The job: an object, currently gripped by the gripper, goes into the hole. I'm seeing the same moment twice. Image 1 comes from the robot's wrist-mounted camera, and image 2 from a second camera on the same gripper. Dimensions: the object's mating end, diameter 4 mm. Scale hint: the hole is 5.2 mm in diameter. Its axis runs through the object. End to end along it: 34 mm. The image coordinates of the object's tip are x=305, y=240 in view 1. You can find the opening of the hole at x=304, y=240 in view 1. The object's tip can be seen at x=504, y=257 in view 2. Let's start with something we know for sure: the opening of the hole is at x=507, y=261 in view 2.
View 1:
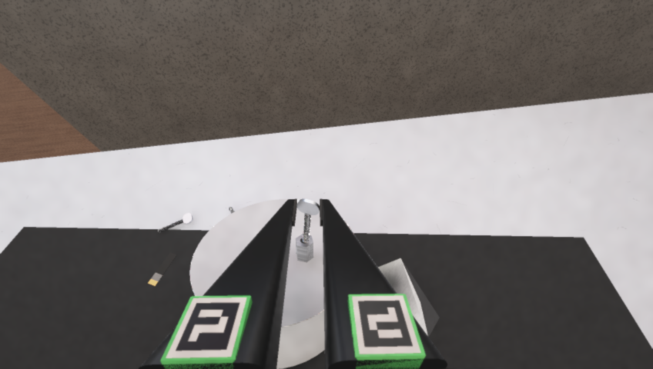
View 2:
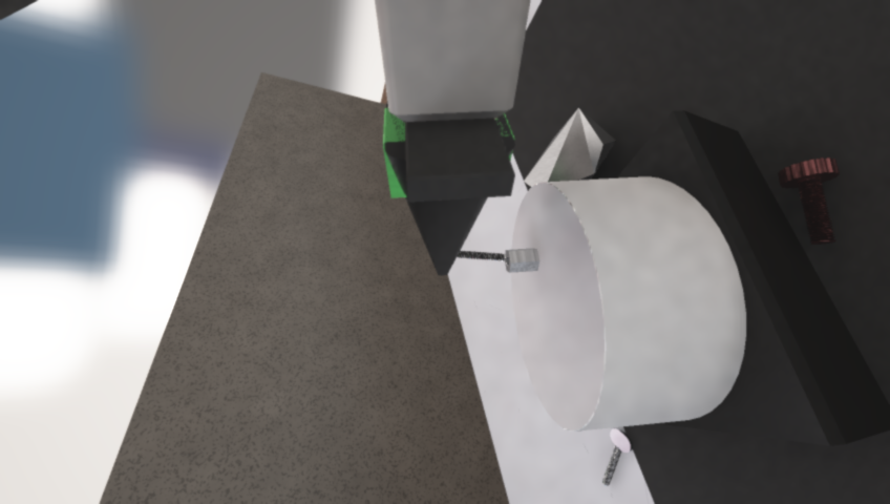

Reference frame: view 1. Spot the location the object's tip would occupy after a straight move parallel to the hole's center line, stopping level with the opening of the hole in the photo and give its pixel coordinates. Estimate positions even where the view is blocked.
x=305, y=242

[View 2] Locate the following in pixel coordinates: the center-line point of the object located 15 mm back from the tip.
x=474, y=255

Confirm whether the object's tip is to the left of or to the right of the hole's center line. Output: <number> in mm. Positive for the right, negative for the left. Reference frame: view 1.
+0.8

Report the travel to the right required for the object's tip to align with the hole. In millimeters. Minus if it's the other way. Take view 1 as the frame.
-0.8

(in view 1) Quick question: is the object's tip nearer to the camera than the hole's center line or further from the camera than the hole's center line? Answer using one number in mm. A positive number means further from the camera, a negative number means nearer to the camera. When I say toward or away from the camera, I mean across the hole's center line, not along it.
-2.0

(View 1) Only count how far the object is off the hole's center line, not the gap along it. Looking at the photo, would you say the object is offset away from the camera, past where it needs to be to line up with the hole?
No

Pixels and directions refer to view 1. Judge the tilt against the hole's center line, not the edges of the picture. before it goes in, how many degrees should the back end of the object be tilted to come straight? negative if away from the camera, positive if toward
-7°

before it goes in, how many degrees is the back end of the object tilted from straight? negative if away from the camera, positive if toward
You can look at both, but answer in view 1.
+7°

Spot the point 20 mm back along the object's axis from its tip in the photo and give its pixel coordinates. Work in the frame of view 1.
x=307, y=219

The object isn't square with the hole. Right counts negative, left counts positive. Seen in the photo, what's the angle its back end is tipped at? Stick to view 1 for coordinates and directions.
-4°

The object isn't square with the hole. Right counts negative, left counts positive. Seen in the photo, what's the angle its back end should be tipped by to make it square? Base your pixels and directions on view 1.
4°

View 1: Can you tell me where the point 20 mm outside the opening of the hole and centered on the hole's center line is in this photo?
x=303, y=216

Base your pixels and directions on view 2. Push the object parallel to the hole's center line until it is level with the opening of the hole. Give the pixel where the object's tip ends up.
x=507, y=257

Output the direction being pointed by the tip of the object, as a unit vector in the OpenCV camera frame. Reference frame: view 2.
[0.99, 0.07, 0.10]

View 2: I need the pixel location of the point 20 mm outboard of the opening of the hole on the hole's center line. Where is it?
x=467, y=263

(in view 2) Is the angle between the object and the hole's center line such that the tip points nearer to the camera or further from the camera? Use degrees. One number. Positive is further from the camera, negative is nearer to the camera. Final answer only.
+3

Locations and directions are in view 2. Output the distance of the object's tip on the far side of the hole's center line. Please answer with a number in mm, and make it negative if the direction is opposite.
-1.0

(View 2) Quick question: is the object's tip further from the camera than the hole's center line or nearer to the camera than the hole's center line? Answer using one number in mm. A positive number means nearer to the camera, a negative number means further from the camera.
+1.0
